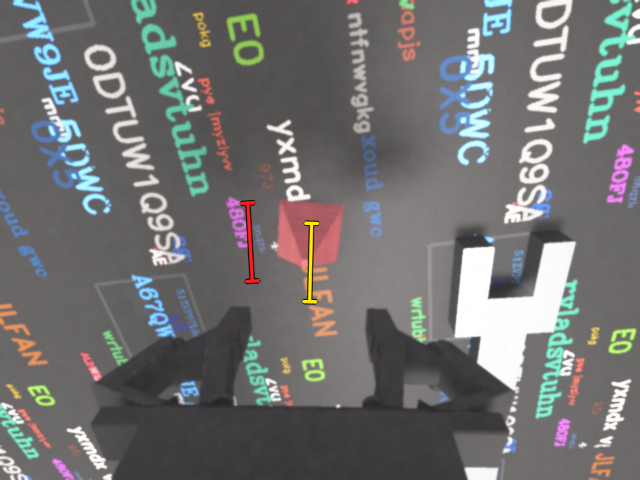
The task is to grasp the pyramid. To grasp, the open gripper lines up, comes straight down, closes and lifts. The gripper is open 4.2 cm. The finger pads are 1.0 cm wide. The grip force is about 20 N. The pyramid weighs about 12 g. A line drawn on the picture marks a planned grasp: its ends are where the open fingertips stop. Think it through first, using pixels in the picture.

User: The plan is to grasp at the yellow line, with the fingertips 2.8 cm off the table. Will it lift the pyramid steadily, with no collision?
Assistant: Open fingertips: (309, 301) and (311, 223)
Way in: clear.
The fingers overlap it by 0.6 cm from their tips.
Width at the pads: 0.8 cm
Once gripped, the pads press on it about 25° from head-on.
Weight: about 12 g
Center of mass: (308, 239), 0.1 cm horizontally from the middle of where it's gripped
The pads can hold that.
Answer: Yes.
